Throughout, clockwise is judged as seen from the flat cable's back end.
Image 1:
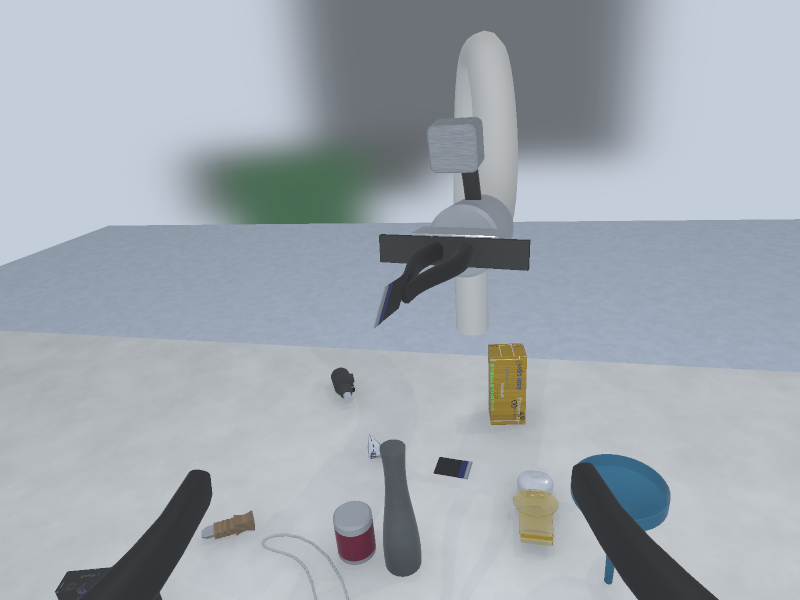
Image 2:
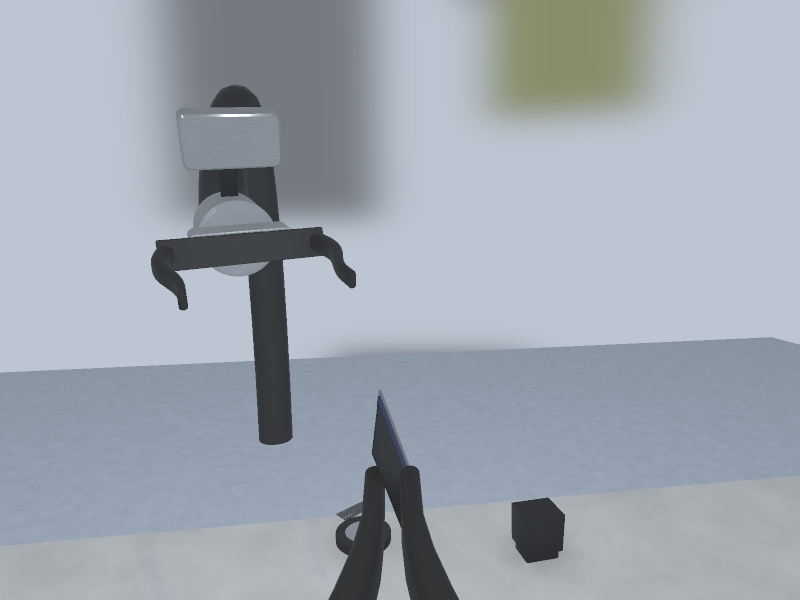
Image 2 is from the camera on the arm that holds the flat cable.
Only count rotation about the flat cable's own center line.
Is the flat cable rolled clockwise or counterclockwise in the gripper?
counterclockwise
